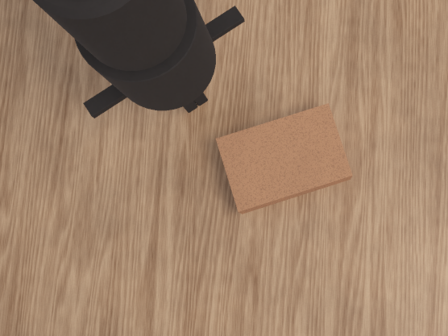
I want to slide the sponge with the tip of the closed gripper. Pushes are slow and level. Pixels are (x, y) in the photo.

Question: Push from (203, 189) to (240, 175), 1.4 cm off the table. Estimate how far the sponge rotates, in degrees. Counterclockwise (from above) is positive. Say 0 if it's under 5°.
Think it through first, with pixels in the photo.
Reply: In the photo, it goes mostly right.
The center of mass is at (284, 159).
The push's line passes through the center of mass.
Pushing right, through the center of mass, slides it with almost no turn.
Answer: 0
